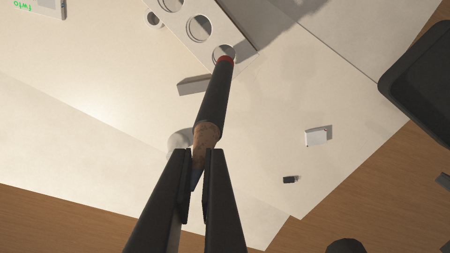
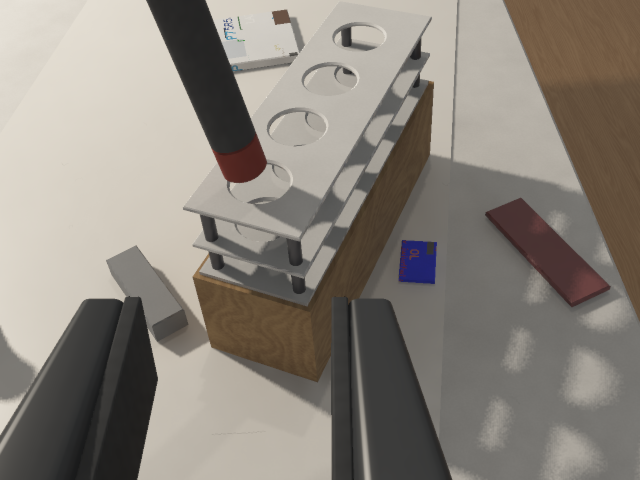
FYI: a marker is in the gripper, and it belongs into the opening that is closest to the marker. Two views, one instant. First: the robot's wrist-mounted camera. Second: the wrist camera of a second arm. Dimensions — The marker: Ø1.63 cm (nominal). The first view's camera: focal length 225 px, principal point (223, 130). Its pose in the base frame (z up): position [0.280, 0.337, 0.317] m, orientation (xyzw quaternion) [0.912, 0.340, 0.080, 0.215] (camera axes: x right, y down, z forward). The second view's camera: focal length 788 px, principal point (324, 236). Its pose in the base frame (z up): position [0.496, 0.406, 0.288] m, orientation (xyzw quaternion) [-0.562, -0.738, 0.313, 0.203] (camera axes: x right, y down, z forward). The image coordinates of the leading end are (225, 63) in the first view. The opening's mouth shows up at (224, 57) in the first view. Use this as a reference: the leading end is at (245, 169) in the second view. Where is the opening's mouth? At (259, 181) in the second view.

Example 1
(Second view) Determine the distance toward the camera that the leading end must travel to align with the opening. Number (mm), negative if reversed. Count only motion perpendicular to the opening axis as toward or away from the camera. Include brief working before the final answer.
Leading end at (245, 169), opening at (259, 181)
Gap along the axis ≈ 8.1 mm
Pushed straight in, it lands at (248, 186)
Its miss has a component of 3.4 px toward the camera
Scale that way ≈ 1.84 px/mm
Offset = 3.4 / 1.84 = 1.8 mm
So: -1.8
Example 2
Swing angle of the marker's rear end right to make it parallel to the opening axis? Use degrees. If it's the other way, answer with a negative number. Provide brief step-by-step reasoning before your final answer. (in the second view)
Leading end at (245, 169)
50 mm back along its center line: (196, 49)
If it were straight, that would be at (225, 48)
The difference has a component of 29.0 px left
At about 3.24 px/mm, that's 29.0 / 3.24 = 9.0 mm
Its rear end leans asin(9.0 / 50) = 10° that way, so its leading end points right
So: 10
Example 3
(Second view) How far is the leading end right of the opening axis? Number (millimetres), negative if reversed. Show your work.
Leading end at (245, 169), opening at (259, 181)
Gap along the axis ≈ 8.1 mm
Pushed straight in, it lands at (248, 186)
Its miss has a component of 12.0 px left
Scale that way ≈ 2.76 px/mm
Offset = 12.0 / 2.76 = 4.3 mm
So: -4.3
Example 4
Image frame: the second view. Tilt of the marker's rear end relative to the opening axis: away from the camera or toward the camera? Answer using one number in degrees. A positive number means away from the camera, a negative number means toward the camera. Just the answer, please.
3
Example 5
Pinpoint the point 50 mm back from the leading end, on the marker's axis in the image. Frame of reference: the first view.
(219, 86)
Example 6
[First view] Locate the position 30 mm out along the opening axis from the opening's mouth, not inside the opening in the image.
(224, 62)
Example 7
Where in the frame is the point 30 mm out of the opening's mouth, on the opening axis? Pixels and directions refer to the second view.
(249, 115)
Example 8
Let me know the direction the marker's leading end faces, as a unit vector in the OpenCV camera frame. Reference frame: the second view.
[0.24, 0.69, 0.69]
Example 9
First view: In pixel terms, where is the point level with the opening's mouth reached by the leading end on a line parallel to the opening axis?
(225, 62)
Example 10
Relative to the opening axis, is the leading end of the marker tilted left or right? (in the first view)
Right
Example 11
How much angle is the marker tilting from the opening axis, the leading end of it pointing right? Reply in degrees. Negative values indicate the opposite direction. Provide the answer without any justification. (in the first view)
6
